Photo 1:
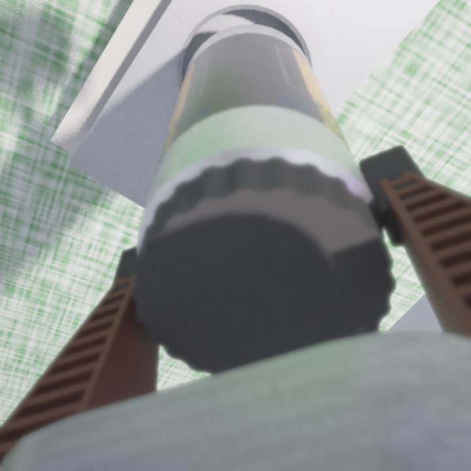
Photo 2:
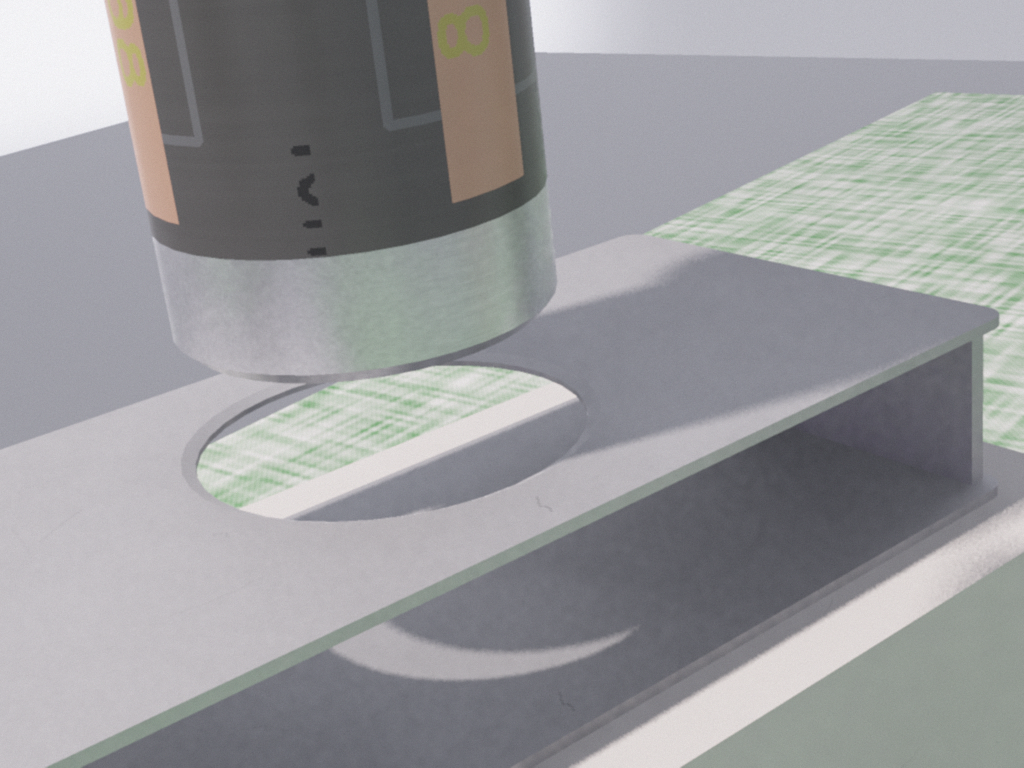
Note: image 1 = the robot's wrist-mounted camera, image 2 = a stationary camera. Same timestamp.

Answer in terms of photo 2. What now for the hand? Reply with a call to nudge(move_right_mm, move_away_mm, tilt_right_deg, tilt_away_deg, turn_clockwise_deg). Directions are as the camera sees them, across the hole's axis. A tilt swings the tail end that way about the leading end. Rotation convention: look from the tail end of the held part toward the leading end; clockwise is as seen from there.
nudge(1.0, -0.8, 0, 1, 0)
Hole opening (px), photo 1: (244, 78)
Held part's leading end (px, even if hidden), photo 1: (248, 92)
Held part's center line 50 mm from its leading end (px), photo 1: (251, 140)
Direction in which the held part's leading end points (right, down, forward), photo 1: [0.00, -0.58, 0.81]
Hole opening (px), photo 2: (391, 426)
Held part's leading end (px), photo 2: (367, 313)
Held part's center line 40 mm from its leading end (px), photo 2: (325, 35)
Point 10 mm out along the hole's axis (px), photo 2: (382, 363)
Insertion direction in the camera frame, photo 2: [0.11, 0.93, 0.36]
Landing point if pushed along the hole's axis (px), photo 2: (384, 425)
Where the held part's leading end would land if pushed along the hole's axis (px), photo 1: (247, 79)
